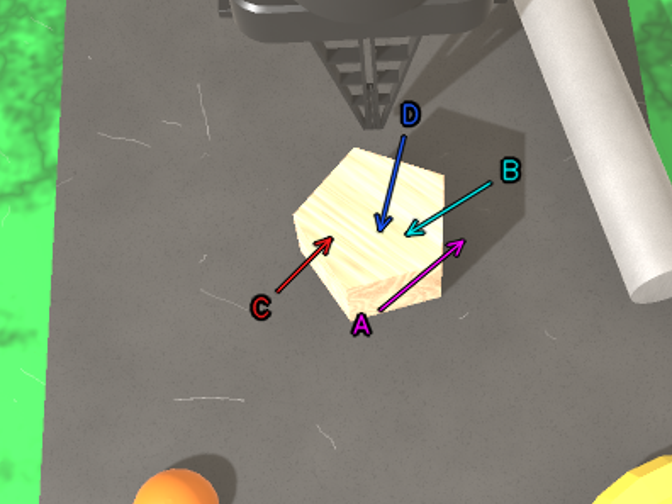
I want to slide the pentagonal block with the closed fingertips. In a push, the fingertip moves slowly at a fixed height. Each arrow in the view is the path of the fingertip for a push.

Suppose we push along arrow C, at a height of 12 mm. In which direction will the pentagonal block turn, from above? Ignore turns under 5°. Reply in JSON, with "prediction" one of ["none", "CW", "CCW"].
{"prediction": "CW"}
